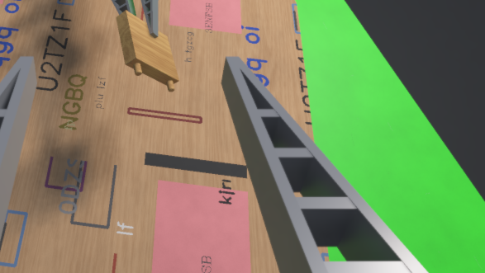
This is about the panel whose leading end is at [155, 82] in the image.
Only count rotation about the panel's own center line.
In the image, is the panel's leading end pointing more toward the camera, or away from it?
Toward
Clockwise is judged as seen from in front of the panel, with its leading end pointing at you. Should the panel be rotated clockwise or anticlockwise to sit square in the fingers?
Clockwise
